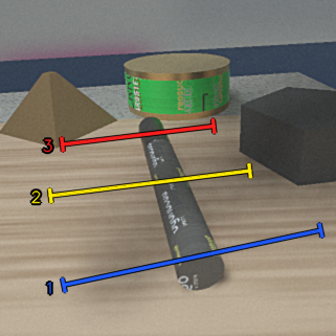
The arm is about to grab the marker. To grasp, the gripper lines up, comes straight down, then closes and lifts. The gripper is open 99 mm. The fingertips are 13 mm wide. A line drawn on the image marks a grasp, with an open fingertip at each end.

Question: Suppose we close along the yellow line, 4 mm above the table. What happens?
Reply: It's held firmly, and lifts cleanly.
